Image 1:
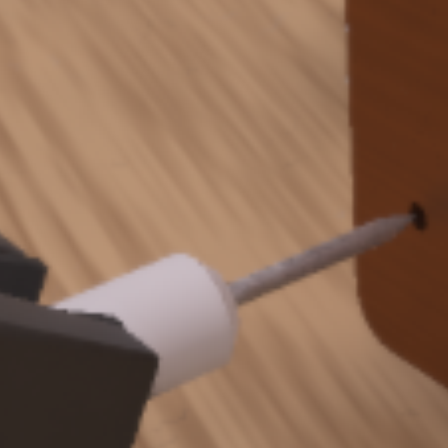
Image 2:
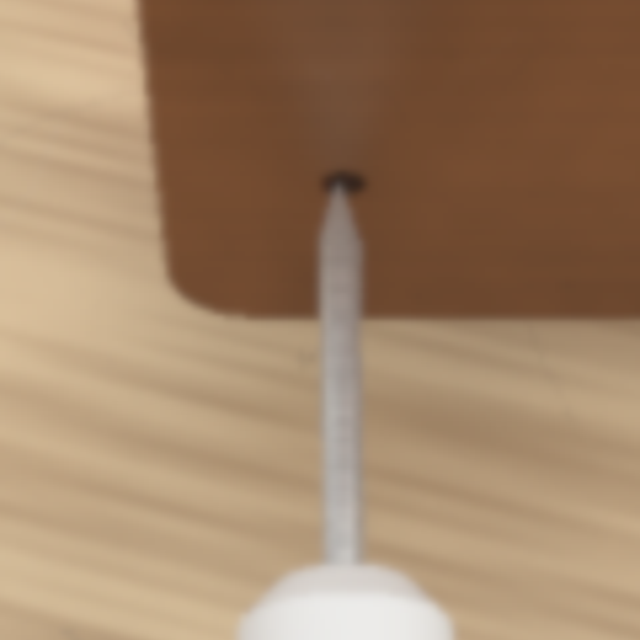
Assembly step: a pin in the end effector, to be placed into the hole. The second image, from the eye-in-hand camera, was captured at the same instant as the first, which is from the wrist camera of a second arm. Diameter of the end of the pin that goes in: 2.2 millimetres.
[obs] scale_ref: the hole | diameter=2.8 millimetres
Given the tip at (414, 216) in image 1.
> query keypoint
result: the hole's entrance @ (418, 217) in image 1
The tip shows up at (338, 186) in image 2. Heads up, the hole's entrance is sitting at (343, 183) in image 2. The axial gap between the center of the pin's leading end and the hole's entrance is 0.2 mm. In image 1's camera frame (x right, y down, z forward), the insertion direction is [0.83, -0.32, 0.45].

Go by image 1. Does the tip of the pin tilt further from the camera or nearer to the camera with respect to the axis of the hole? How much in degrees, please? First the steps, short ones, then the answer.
Tip at (414, 216)
20 mm back along its center line: (236, 294)
If it were straight, that would be at (233, 282)
The difference has a component of 2.0 px further from the camera
At about 5.08 px/mm, that's 2.0 / 5.08 = 0.4 mm
Its rear end leans asin(0.4 / 20) = 1° that way, so its tip points nearer to the camera
Final answer: nearer, 1°
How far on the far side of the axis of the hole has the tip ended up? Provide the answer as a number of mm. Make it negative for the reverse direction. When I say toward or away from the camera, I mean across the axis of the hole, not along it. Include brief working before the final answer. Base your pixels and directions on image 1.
Image 1: tip at (414, 216), hole at (418, 217)
Image 2: tip at (338, 186), hole at (343, 183)
Let g be the gap along the axis, d the offset away from image 1's camera, and s the offset downward in image 1
s ≈ -0.1 mm
In image 1 it looks 0.3 mm out along the axis: 0.85 g + 0.52 d = 0.3
In image 2 it looks -0.3 mm across the axis (right is positive): -0.85 d + 0.53 s = -0.3
Solving: g = 0.2 mm, d = 0.3 mm
Final answer: +0.3
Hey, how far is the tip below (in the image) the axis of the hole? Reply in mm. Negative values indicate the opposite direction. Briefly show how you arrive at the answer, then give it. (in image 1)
Tip at (414, 216), hole at (418, 217)
Gap along the axis ≈ 0.2 mm
Pushed straight in, it lands at (416, 216)
Its miss has a component of 1.4 px toward the top of the picture
Scale that way ≈ 10.82 px/mm
Offset = 1.4 / 10.82 = 0.1 mm
Final answer: -0.1
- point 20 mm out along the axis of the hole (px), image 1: (236, 282)
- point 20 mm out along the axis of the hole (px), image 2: (345, 534)
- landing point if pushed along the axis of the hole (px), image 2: (338, 184)
